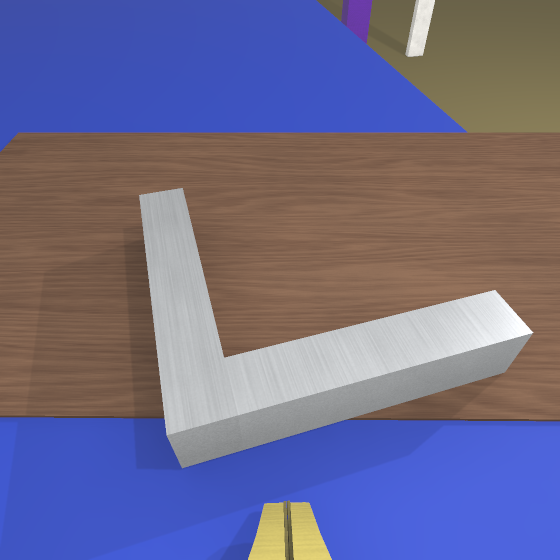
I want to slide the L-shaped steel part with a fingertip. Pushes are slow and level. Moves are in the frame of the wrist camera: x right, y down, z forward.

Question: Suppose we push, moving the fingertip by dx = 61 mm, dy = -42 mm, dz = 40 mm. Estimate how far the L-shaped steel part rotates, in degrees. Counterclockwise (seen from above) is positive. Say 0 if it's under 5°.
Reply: 9

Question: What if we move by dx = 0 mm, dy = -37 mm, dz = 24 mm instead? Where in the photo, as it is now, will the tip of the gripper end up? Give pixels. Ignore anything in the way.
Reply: (285, 383)

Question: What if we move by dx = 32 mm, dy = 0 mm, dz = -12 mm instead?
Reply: (390, 532)

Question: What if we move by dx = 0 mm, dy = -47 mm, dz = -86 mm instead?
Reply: (297, 519)

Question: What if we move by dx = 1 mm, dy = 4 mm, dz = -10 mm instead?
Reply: (289, 540)

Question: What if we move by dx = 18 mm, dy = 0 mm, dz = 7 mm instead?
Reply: (336, 500)
